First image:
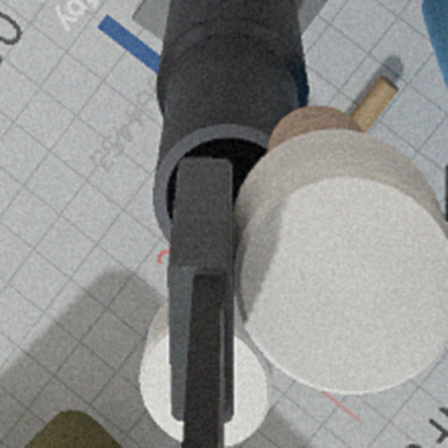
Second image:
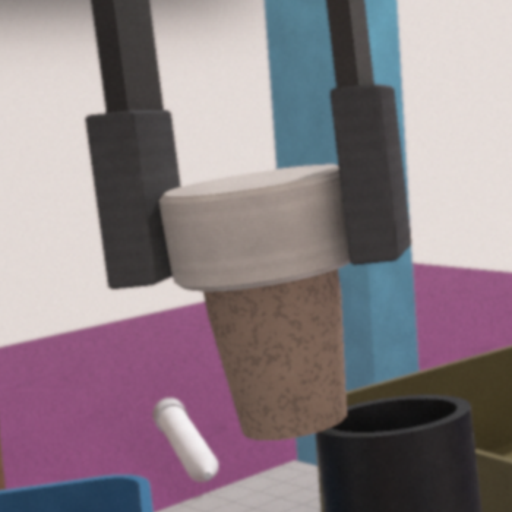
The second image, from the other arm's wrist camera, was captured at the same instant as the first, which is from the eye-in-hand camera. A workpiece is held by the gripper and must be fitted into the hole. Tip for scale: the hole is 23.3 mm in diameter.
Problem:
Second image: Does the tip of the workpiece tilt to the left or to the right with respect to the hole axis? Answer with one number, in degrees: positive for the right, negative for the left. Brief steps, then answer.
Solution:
Tip at [294, 422]
30 mm back along its center line: [266, 251]
If it were straight, that would be at [273, 248]
The difference has a component of 7.0 px to the left
At about 6.05 px/mm, that's 7.0 / 6.05 = 1.2 mm
Its tail end leans asin(1.2 / 30) = 2° that way, so its tip points to the right
Answer: 2
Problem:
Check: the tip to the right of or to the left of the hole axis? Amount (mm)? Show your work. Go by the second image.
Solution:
Tip at [294, 422], hole at [392, 414]
Gap along the axis ≈ 2.7 mm
Pushed straight in, it lands at [296, 437]
Its miss has a component of 98.1 px to the left
Scale that way ≈ 5.77 px/mm
Offset = 98.1 / 5.77 = 17.0 mm
Answer: left, 17.0 mm
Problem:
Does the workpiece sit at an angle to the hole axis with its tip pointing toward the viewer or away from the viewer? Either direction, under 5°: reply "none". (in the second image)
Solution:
none
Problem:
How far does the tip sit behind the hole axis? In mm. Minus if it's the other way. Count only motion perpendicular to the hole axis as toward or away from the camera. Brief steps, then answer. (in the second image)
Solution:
The second image: tip at [294, 422], hole at [392, 414]
The first image: tip at [318, 156], hole at [230, 200]
Let g be the gap along the axis, d the offset away from the second image's camera, and s the offset to the right in the second image
s ≈ -17.0 mm
In the second image it looks 0.9 mm out along the axis: 0.97 g + 0.23 d + 0.01 s = 0.9
In the first image it looks -7.6 mm out along the axis: 0.47 g + 0.86 d + 0.19 s = -7.6
Solving: g = 2.7 mm, d = -6.5 mm
Answer: -6.5
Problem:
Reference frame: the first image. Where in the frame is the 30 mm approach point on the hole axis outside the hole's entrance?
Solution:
[229, 302]
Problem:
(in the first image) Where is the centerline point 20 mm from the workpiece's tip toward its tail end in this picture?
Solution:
[331, 209]
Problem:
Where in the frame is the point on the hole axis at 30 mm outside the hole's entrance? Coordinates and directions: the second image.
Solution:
[373, 248]
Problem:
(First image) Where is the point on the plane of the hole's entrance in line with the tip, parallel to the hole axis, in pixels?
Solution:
[317, 149]
